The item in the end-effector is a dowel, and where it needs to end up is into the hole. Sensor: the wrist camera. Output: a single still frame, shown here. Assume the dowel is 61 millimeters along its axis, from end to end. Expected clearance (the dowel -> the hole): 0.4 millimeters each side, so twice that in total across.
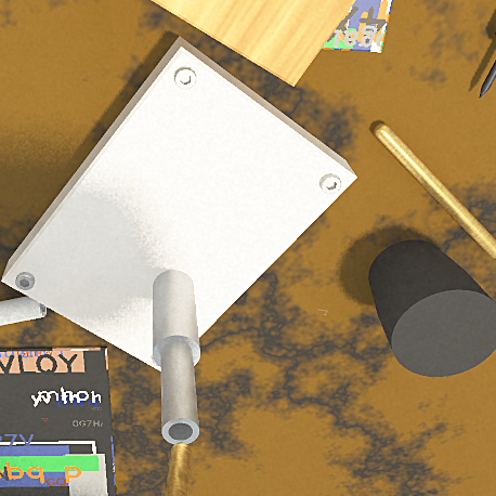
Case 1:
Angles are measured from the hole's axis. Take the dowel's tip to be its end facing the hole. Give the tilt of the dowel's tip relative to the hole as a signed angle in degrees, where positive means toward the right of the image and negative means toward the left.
+9°
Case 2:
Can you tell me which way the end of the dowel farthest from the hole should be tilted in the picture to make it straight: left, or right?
Right
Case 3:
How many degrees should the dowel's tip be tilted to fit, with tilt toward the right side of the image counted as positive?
-9°
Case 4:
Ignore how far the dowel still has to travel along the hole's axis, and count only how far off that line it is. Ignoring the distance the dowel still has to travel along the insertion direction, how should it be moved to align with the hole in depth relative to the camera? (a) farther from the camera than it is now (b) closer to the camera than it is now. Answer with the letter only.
a
